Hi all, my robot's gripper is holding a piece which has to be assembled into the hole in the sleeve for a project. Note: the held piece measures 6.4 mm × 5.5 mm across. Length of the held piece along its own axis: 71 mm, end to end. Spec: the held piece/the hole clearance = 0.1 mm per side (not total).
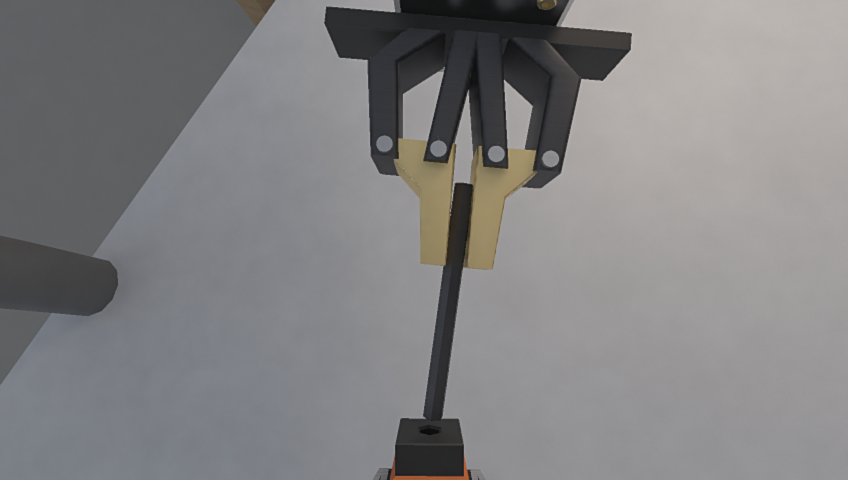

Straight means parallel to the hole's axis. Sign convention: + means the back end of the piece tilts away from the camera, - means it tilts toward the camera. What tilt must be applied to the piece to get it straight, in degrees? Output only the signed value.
+4
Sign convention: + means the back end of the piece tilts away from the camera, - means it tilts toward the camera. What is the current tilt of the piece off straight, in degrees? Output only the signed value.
-4
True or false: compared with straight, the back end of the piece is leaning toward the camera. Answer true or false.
true
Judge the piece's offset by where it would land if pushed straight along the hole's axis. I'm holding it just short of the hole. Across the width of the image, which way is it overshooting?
To the right.
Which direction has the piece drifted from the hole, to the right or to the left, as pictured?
It has drifted to the right.
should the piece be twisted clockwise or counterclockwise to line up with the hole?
counterclockwise
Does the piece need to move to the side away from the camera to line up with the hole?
No
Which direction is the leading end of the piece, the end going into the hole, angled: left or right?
left
